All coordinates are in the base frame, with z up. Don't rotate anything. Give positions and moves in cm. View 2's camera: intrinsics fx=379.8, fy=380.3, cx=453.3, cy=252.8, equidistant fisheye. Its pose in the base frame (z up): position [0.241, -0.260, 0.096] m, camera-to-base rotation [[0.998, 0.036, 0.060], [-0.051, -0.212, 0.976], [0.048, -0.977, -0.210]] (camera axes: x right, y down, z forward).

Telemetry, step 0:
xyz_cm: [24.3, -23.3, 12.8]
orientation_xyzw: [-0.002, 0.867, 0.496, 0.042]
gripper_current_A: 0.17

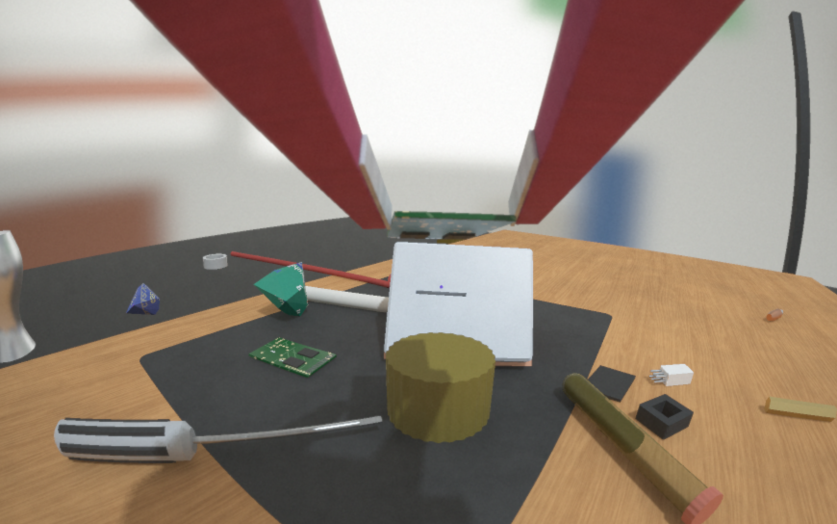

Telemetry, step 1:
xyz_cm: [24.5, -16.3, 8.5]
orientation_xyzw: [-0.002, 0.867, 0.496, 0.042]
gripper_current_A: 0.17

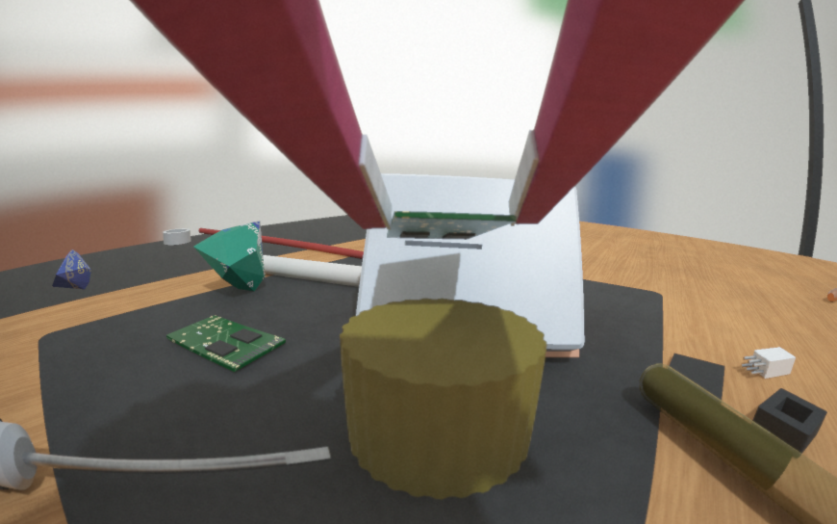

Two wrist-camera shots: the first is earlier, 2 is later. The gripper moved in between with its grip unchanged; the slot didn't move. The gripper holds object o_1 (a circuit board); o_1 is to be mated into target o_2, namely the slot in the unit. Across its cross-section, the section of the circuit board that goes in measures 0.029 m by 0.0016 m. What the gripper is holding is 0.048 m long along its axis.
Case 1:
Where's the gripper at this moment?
[24.5, -16.3, 8.5]
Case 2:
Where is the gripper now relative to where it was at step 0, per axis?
[0.2, 7.0, -4.3]
